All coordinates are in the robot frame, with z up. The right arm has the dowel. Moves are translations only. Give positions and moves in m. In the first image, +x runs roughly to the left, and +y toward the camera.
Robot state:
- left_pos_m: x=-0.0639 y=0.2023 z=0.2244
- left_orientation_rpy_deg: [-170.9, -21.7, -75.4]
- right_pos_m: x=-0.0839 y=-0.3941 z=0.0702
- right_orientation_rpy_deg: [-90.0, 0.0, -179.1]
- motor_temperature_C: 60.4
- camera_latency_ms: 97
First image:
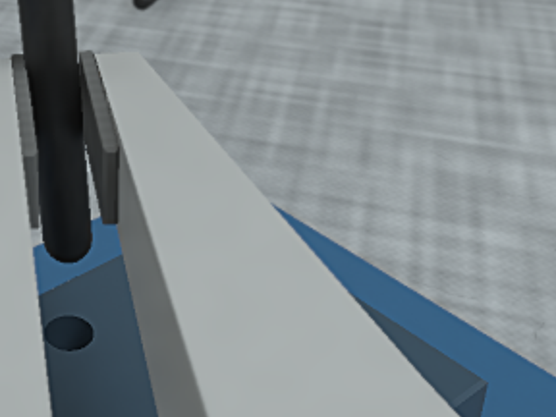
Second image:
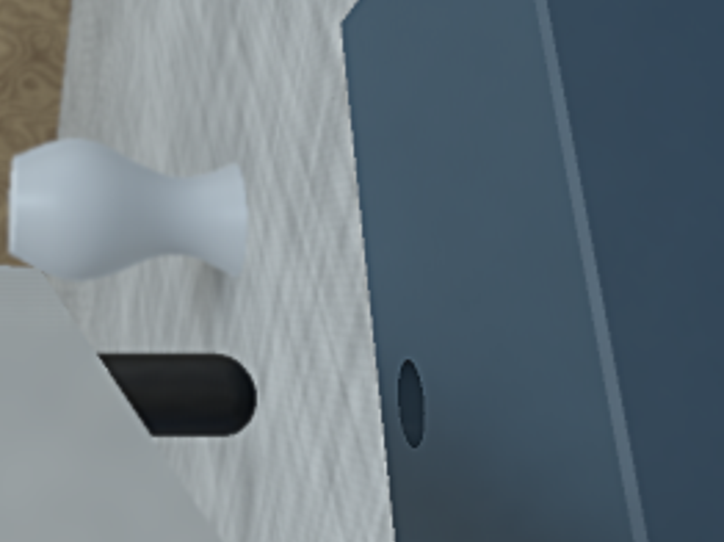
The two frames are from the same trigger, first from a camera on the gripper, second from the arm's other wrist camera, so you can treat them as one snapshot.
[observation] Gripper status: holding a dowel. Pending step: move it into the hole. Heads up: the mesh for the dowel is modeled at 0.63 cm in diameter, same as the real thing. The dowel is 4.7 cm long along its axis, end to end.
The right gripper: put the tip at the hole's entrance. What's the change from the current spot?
x=0.0001 y=-0.0006 z=-0.0129
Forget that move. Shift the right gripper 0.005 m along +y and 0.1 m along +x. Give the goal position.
x=0.0161 y=-0.3891 z=0.0702
